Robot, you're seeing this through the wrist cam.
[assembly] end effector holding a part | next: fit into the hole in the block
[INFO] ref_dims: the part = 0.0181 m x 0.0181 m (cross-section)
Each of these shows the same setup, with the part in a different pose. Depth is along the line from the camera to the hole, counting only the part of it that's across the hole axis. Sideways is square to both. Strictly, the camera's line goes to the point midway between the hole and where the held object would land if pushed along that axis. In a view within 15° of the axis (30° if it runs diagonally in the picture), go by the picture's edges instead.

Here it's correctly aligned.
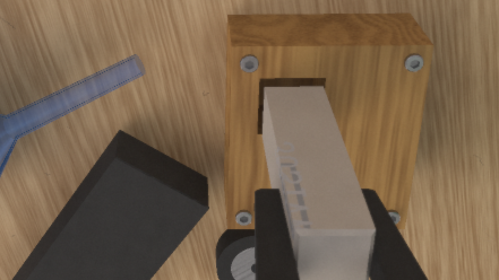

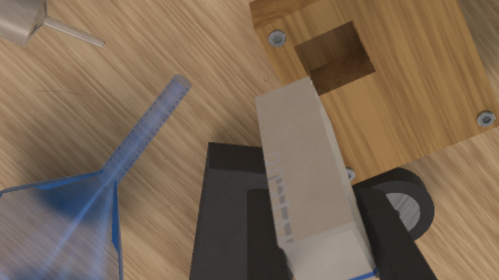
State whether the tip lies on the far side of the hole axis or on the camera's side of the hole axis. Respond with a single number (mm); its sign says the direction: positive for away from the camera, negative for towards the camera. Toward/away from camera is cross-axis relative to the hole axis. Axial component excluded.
3.2
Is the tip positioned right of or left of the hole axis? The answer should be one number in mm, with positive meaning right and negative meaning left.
-17.8
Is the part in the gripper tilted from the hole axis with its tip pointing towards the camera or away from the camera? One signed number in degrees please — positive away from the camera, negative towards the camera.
-2
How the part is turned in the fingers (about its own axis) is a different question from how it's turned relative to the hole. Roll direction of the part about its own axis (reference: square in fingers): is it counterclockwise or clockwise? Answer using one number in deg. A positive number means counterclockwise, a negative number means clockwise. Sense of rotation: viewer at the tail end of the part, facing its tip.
26
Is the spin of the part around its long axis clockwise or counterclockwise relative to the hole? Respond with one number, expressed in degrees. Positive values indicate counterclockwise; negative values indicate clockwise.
-1
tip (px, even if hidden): (292, 108)
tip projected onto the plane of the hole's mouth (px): (286, 84)
